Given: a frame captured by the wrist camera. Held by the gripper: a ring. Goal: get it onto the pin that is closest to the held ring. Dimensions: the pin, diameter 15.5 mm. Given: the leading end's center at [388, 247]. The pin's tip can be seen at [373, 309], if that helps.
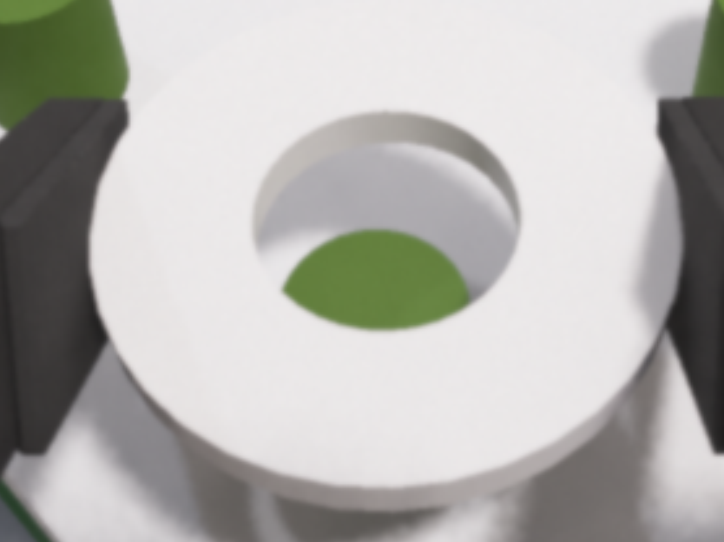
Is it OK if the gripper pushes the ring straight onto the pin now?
Yes. It's lined up and straight, so push it straight on.
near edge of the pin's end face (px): [378, 395]
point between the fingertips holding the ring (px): [393, 192]
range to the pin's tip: 12.3 cm
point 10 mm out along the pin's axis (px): [368, 238]
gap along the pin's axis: 6.4 mm
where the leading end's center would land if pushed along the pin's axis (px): [390, 291]
